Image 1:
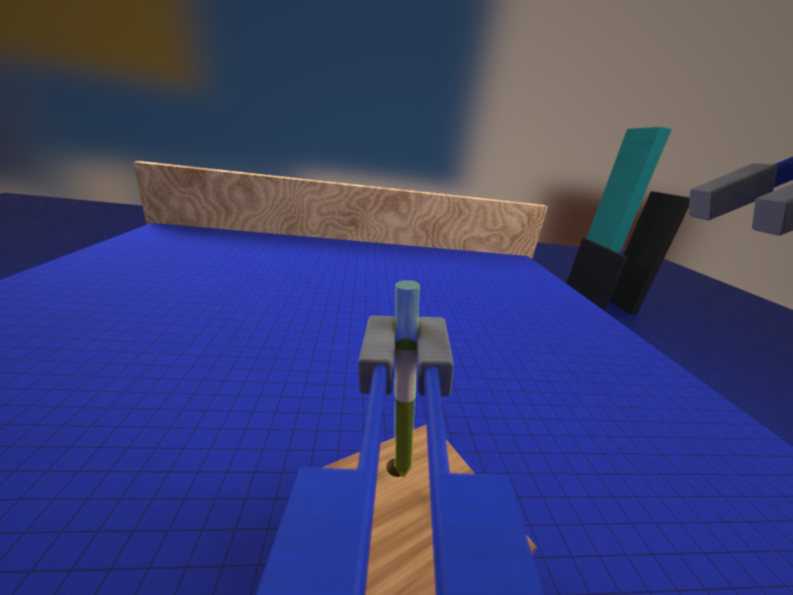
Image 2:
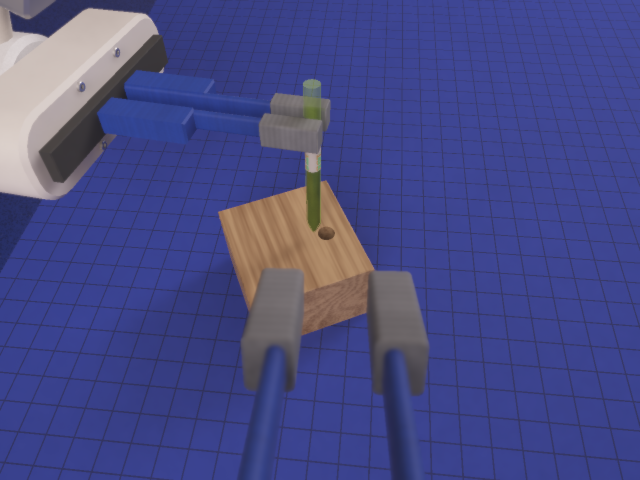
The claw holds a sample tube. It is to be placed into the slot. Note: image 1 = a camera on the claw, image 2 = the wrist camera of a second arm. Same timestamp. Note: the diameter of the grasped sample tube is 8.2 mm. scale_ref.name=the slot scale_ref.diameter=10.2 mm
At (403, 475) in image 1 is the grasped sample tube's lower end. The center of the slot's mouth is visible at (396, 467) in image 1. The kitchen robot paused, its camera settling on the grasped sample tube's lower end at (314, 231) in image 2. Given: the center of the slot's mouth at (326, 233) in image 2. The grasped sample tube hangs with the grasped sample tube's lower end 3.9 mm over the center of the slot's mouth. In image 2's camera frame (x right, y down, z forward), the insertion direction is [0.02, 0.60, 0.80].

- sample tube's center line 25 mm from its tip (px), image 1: (404, 435)
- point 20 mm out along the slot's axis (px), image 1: (401, 437)
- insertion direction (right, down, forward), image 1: [-0.11, 0.90, 0.42]
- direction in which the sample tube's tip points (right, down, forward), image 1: [-0.01, 0.91, 0.42]
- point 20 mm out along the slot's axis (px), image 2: (325, 211)
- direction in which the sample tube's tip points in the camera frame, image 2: [0.00, 0.68, 0.73]
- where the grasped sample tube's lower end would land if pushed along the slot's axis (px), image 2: (314, 235)
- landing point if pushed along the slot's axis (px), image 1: (402, 481)

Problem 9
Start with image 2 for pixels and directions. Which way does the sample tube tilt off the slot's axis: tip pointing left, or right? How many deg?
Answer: 1 deg left

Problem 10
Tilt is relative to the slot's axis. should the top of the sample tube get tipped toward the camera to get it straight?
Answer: yes

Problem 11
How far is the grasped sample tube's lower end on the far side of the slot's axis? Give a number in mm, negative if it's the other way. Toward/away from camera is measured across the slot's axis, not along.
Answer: -1.2

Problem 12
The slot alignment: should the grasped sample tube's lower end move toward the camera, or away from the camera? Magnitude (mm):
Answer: 1.2 mm away

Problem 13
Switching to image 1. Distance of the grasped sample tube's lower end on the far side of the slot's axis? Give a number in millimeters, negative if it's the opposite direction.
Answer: -6.3

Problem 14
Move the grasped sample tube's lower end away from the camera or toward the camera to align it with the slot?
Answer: away
